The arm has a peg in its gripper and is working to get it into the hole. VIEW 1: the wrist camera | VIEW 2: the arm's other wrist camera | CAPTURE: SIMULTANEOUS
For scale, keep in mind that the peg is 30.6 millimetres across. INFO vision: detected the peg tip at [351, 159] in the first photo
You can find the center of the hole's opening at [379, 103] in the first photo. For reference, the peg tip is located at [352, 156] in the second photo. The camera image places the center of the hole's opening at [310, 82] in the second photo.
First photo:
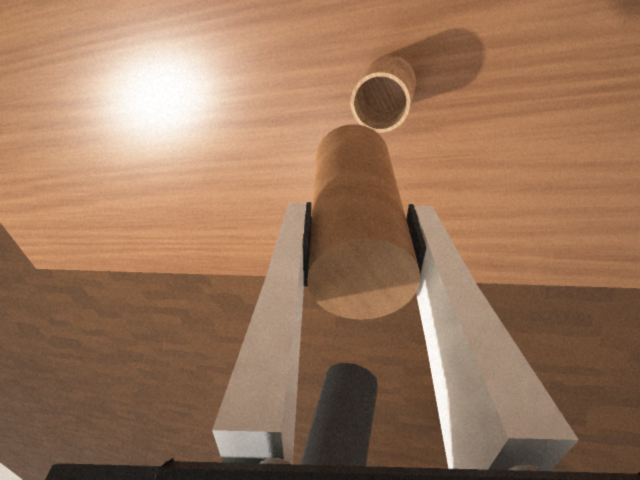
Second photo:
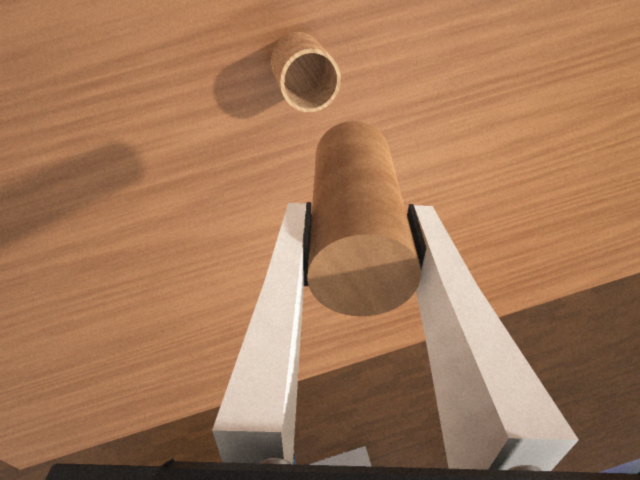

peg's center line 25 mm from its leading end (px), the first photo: [354, 190]
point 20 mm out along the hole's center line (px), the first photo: [374, 115]
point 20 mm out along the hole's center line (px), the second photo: [318, 93]
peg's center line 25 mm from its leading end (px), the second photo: [355, 187]
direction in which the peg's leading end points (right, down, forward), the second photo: [0.02, -0.62, 0.78]
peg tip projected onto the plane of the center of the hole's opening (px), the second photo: [310, 90]
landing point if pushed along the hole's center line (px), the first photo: [380, 96]
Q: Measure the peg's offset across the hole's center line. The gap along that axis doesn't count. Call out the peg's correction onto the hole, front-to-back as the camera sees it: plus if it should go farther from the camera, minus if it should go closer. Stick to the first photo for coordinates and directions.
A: +4.3 mm
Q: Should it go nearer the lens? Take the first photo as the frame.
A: No
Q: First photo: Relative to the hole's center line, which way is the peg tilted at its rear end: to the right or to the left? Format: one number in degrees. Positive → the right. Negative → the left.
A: +13
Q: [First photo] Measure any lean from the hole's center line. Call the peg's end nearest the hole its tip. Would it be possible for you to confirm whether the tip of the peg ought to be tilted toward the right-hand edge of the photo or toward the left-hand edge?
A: It ought to be tilted toward the right-hand edge.
